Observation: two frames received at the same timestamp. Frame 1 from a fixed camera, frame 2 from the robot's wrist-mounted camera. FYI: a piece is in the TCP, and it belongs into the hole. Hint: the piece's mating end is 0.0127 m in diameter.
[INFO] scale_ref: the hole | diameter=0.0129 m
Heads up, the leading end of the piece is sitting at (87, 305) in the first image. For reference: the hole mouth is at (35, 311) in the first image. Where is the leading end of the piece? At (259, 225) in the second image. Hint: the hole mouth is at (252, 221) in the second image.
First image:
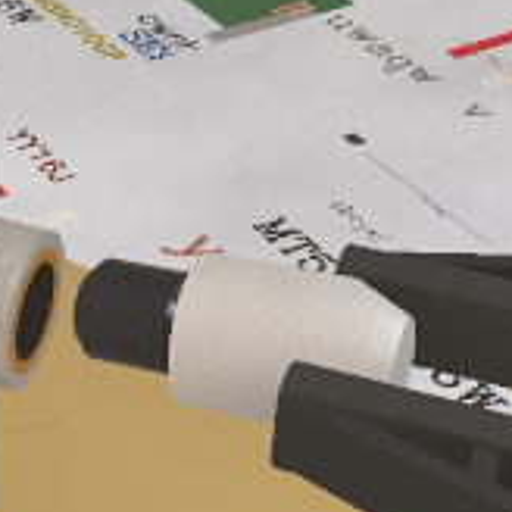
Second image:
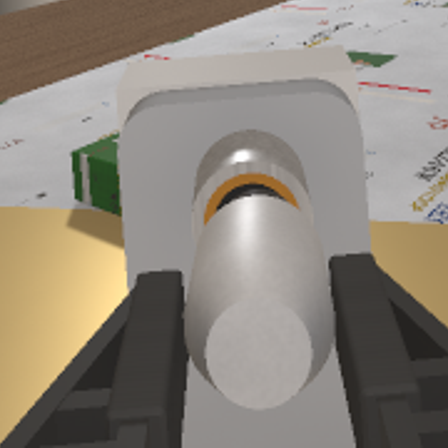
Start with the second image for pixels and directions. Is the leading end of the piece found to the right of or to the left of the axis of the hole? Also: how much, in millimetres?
right, 1.2 mm

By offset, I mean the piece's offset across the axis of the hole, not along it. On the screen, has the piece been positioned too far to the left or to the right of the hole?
It has been positioned too far to the right.

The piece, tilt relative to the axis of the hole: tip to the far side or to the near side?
far side

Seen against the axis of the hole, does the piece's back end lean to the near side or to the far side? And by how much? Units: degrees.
near side, 5°

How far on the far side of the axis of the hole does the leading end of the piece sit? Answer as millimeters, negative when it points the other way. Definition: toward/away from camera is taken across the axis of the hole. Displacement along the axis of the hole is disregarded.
-2.1

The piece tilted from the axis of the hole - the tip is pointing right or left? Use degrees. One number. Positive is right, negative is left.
2

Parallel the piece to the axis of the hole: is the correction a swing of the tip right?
no
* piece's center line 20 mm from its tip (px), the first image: (243, 337)
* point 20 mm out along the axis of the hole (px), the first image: (188, 351)
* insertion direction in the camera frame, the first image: [-0.91, -0.23, 0.35]
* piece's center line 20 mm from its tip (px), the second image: (259, 280)
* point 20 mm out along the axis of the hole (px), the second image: (255, 284)
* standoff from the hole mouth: 6.4 mm
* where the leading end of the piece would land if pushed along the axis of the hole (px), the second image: (258, 208)
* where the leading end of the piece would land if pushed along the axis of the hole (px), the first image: (38, 292)
